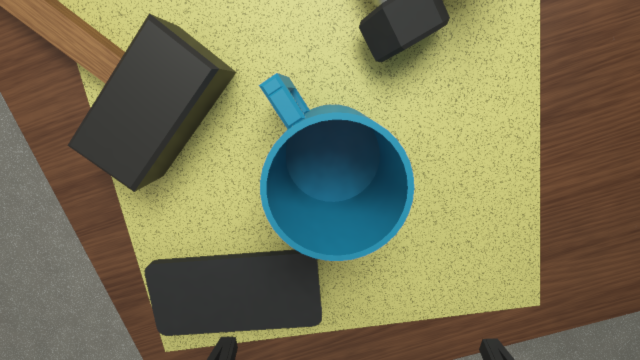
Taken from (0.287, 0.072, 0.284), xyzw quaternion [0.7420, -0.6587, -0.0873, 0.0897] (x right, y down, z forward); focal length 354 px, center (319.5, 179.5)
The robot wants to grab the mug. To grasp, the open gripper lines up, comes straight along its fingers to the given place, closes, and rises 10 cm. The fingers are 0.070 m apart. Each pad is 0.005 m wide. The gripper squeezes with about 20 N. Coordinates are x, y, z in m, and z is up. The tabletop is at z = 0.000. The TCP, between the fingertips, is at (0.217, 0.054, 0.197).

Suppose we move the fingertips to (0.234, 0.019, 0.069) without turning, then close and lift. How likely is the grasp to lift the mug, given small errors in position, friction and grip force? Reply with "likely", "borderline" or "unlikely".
likely
